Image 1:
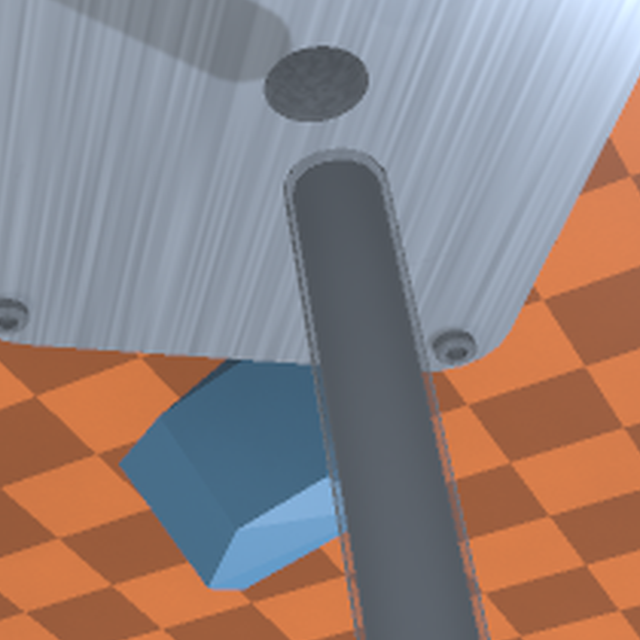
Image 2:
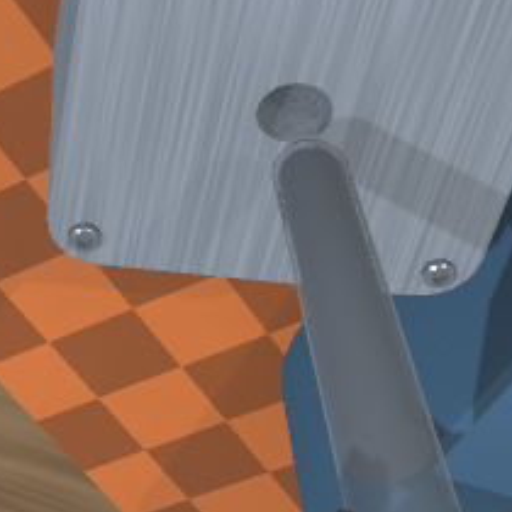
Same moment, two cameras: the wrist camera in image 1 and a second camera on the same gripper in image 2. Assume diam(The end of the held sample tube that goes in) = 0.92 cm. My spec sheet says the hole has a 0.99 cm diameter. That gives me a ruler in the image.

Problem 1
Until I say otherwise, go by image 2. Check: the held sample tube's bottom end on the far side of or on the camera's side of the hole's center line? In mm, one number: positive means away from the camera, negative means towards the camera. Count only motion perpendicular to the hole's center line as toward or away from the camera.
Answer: -0.8
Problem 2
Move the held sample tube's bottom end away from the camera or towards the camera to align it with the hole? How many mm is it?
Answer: Away, 0.8 mm
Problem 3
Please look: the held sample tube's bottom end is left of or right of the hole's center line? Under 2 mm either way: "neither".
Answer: neither
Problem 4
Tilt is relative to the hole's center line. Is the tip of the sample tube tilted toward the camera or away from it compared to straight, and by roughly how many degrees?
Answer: Away from the camera, 7°
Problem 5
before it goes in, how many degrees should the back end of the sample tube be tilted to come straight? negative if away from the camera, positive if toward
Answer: -7°
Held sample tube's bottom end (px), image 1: [333, 176]
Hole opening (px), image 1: [316, 85]
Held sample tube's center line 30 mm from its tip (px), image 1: [394, 495]
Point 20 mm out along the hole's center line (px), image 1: [350, 245]
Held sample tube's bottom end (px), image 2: [309, 167]
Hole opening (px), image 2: [294, 113]
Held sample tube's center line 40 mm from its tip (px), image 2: [379, 424]
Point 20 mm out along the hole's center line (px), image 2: [320, 224]
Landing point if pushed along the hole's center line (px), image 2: [294, 108]
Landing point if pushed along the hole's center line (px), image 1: [315, 91]
